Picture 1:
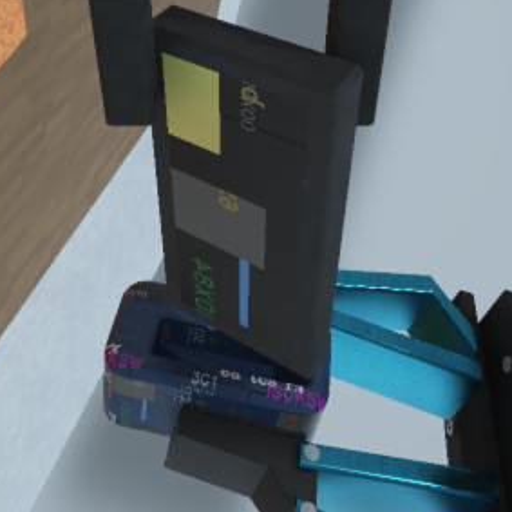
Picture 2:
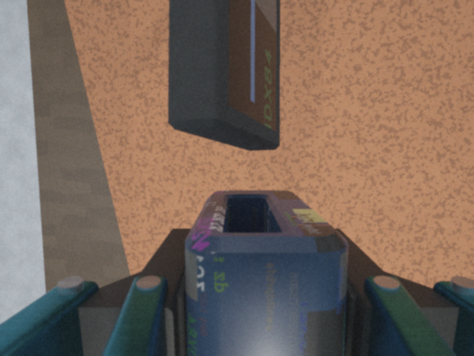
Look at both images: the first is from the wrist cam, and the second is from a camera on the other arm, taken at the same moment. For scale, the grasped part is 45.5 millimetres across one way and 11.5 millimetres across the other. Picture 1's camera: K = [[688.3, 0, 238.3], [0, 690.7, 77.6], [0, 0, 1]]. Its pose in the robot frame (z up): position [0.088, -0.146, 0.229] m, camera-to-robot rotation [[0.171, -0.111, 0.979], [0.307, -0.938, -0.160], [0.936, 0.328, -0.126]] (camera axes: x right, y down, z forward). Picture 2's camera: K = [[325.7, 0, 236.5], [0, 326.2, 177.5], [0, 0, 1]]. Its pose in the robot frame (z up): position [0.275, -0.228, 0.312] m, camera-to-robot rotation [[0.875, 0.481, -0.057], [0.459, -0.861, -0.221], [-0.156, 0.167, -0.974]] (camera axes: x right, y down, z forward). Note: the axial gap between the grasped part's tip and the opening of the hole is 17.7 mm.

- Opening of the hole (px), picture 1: (233, 349)
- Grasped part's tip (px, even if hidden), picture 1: (245, 325)
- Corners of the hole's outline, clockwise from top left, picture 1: (160, 314), (313, 346), (310, 385), (150, 352)
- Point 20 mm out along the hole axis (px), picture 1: (242, 308)
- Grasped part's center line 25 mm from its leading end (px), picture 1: (245, 265)
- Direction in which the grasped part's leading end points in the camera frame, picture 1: [0.00, 0.81, 0.58]
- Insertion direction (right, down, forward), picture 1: [-0.13, 0.79, 0.60]
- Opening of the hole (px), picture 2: (248, 208)
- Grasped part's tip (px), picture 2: (235, 141)
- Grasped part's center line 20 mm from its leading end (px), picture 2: (236, 65)
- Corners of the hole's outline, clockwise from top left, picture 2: (227, 194), (265, 194), (285, 231), (221, 231)
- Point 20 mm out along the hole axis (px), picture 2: (249, 133)
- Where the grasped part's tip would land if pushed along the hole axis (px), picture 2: (235, 209)
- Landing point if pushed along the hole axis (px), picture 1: (236, 361)

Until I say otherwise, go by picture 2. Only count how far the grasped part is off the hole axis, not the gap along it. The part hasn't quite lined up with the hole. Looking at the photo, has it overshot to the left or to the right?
It has overshot to the left.

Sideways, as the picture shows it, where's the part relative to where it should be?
Too far left

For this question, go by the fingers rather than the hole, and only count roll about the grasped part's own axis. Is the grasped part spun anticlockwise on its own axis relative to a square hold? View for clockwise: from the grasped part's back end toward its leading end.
No

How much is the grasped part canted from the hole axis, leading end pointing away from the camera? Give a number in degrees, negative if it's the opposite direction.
-7.5

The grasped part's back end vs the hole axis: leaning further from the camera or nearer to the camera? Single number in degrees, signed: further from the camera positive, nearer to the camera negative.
7.5

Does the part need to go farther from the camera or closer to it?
Farther from the camera, by 1.6 mm.

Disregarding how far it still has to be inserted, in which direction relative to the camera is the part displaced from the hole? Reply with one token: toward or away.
toward

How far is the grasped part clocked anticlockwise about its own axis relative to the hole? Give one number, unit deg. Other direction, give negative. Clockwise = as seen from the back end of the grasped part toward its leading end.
-23.4

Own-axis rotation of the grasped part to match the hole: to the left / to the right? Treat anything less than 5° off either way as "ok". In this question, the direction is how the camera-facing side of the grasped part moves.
Right
